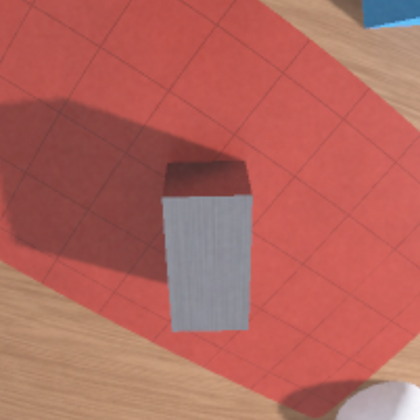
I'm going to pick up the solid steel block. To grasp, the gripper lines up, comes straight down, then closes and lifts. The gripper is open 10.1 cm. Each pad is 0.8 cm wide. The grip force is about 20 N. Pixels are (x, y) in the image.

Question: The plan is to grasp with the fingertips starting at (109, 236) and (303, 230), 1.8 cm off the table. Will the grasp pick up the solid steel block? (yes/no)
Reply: yes
